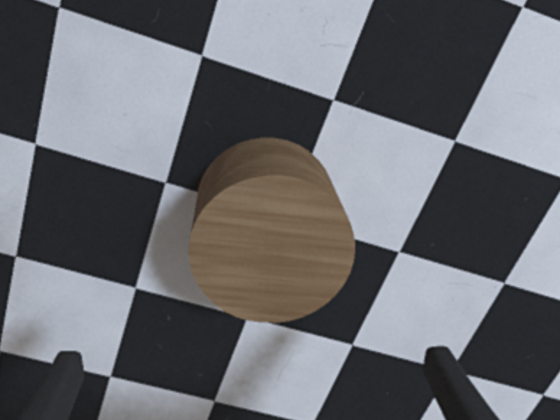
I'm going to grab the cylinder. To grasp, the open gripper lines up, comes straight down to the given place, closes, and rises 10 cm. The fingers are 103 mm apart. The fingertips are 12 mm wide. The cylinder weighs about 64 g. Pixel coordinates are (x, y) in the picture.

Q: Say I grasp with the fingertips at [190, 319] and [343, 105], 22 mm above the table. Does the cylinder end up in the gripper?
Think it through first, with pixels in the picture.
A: Way in: clear.
The fingers overlap it by 21 mm from their tips.
Width at the pads: 55 mm
Once gripped, the pads press on it head-on.
Weight: about 64 g
Center of mass: [268, 226], 4 mm horizontally from the middle of where it's gripped
The pads can hold that.
Answer: Yes
